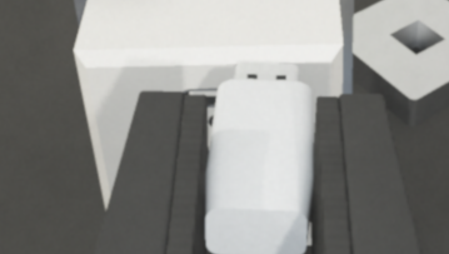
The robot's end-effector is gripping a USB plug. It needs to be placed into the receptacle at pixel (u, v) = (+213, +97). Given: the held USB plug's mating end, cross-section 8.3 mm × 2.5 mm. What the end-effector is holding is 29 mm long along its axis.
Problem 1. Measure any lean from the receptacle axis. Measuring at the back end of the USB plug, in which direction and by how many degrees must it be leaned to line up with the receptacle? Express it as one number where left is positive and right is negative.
-2.4°
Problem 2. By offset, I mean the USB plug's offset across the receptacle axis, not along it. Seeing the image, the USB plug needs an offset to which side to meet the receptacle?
The left
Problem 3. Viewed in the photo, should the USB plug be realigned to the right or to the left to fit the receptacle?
Left
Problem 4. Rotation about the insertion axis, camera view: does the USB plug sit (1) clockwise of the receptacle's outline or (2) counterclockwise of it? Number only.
1
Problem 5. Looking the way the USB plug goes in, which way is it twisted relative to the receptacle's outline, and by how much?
Clockwise, 2.8°
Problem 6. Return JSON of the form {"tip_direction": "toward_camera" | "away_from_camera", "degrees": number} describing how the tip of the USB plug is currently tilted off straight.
{"tip_direction": "away_from_camera", "degrees": 5.6}
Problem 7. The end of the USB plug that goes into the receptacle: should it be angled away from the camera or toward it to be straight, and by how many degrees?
Toward the camera, 5.6°
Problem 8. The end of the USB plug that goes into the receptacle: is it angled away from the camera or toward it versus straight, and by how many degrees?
Away from the camera, 5.6°
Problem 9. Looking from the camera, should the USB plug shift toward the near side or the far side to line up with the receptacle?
Far side
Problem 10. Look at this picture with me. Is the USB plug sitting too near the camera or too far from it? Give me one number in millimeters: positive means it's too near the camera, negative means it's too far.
+6 mm
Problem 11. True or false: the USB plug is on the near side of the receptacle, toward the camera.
True
